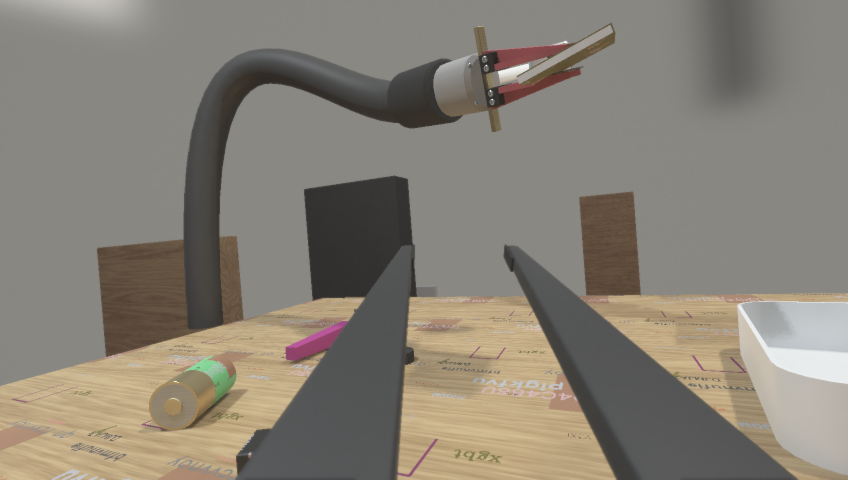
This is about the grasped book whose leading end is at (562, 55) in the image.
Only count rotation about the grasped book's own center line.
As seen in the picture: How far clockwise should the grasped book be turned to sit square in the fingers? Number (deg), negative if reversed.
15

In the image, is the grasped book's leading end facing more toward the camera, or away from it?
toward

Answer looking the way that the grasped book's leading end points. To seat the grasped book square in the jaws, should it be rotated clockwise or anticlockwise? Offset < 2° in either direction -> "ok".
anticlockwise

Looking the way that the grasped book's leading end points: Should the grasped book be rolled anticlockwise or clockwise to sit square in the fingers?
anticlockwise

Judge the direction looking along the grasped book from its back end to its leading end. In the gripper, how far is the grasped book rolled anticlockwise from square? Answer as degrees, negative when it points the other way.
-15
